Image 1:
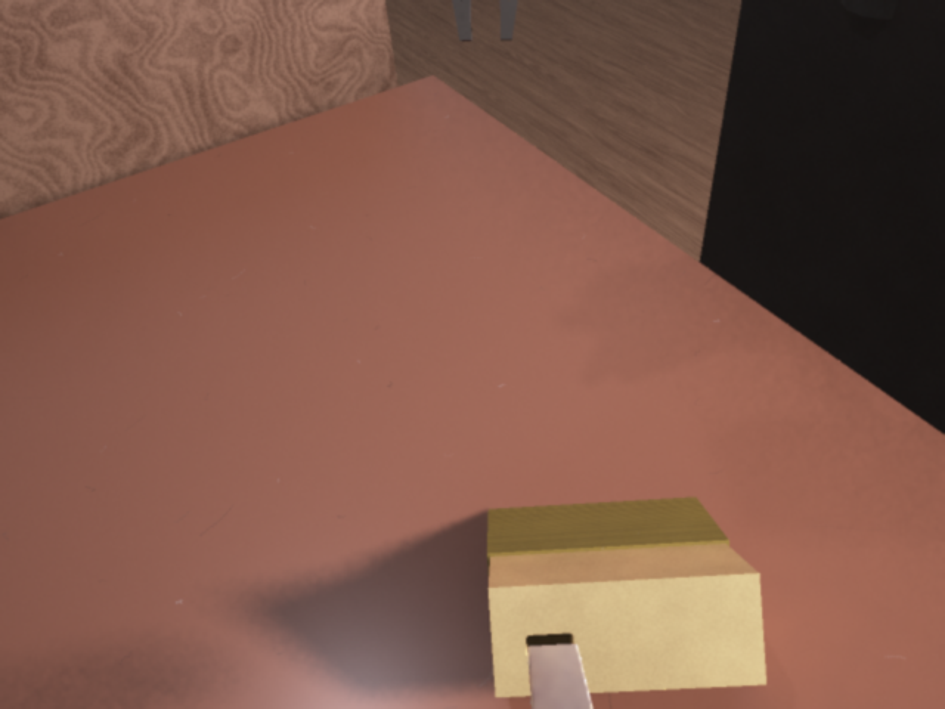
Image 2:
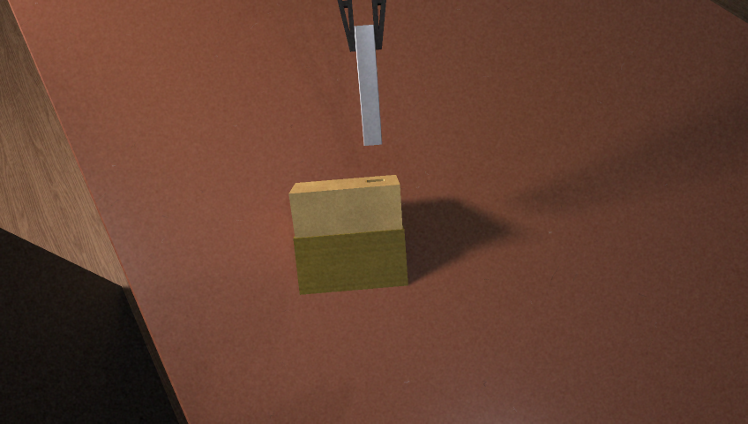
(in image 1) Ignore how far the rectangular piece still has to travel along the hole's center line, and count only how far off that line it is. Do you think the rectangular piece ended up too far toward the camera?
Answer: Yes
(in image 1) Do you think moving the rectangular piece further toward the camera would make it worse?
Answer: Yes
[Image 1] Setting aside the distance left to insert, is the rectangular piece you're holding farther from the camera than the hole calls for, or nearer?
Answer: Nearer
